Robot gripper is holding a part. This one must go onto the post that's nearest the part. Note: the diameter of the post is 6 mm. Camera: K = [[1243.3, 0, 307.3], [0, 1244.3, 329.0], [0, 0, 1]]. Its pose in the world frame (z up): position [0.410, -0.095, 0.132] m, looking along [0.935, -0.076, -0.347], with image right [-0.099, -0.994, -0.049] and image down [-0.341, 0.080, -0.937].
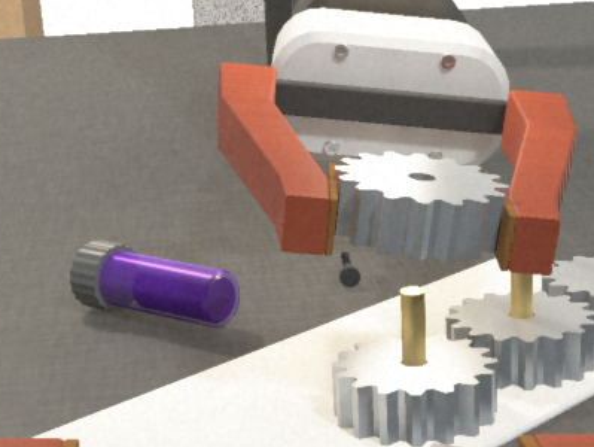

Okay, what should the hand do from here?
Tilt the part's upper end 8.4 deg left and 2.7 deg away from the camera, pivoting on its bottom. Move the part 0.06 cm left. Then slide it straight on.
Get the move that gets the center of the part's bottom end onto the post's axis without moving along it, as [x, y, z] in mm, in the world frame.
[0.1, 0.6, 0.0]
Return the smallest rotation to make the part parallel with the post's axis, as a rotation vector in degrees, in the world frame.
[-8, 4, 0]
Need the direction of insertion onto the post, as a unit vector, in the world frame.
[0.00, 0.00, -1.00]
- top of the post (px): (412, 290)
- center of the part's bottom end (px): (414, 231)
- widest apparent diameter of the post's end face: 25 px
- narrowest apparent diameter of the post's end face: 8 px
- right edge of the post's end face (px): (425, 290)
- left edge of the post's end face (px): (400, 291)
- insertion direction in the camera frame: [0.05, 0.94, 0.35]
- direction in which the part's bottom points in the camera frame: [-0.09, 0.91, 0.40]
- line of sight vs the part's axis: 71.6 deg
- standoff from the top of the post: 1.49 cm
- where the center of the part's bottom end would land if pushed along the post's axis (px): (415, 290)
